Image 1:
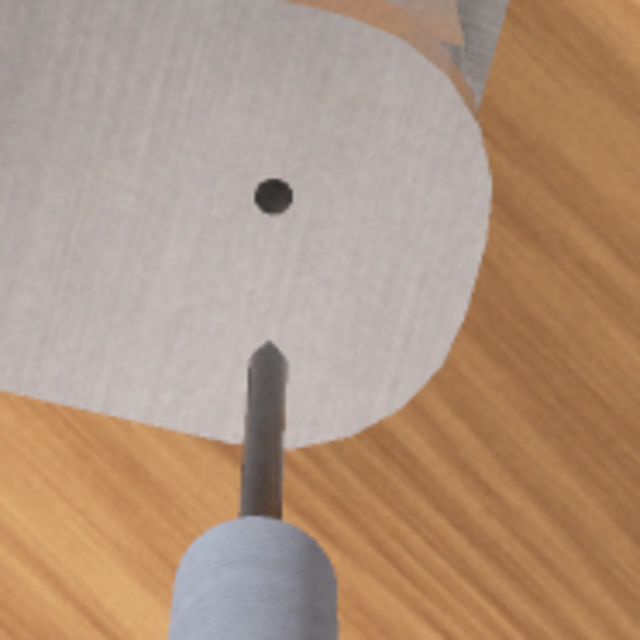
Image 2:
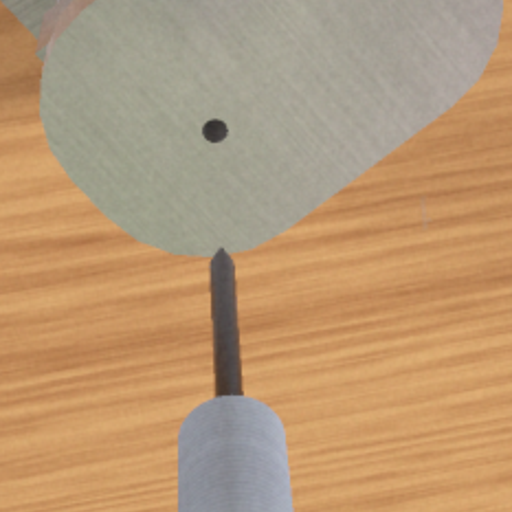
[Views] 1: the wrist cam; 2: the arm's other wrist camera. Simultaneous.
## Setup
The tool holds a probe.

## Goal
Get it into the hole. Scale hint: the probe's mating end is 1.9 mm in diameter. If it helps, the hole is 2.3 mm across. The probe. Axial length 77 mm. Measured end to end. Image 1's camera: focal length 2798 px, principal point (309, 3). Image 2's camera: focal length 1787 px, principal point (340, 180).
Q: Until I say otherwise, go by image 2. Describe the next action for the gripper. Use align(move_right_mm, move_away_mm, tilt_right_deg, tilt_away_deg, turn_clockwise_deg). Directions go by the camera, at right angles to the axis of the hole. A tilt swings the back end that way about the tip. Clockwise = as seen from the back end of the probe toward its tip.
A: align(-0.1, -0.1, 0, 0, 0)

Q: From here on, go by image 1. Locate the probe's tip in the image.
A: (269, 342)

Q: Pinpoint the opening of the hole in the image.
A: (273, 196)

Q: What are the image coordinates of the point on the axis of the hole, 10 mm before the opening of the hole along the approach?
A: (271, 256)

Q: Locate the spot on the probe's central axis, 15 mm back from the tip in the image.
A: (262, 466)

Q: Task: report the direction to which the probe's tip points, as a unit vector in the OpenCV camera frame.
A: [0.01, -0.26, 0.97]

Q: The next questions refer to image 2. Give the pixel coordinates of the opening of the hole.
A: (215, 131)

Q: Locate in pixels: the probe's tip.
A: (221, 248)

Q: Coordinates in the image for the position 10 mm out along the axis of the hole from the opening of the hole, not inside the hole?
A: (216, 177)

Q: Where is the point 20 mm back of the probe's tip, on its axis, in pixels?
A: (228, 380)

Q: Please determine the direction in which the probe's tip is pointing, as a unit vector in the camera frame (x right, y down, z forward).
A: [-0.09, -0.41, 0.91]

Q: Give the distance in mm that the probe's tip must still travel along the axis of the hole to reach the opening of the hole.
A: 23.1 mm

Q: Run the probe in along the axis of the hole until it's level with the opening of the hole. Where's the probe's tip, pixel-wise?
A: (216, 132)

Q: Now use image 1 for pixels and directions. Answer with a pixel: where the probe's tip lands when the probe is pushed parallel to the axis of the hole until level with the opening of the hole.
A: (274, 194)

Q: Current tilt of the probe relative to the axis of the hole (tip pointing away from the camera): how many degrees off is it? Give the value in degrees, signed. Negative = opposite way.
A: 0

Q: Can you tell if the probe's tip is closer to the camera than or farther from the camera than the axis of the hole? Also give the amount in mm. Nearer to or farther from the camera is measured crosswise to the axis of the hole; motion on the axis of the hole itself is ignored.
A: 0.2 mm closer
